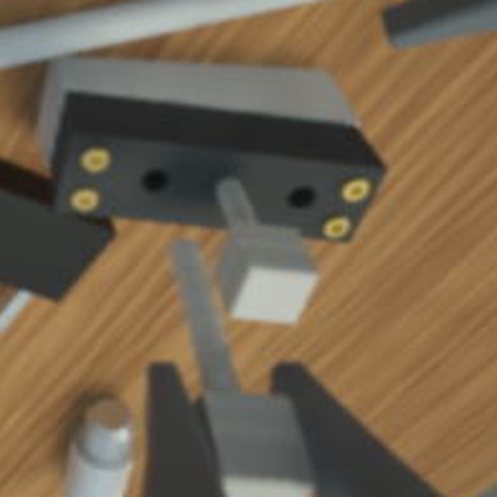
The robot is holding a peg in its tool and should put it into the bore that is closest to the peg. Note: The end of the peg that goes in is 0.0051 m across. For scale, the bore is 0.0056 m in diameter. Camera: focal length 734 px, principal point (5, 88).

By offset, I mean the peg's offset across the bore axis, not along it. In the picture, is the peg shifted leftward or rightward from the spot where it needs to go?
It's shifted rightward.

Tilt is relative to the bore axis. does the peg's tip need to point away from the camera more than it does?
yes

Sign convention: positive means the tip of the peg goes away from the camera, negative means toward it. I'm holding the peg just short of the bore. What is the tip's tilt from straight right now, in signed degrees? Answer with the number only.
-5.5

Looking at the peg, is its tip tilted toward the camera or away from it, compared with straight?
toward

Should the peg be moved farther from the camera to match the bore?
Yes

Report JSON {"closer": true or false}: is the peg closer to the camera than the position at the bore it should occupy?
{"closer": true}
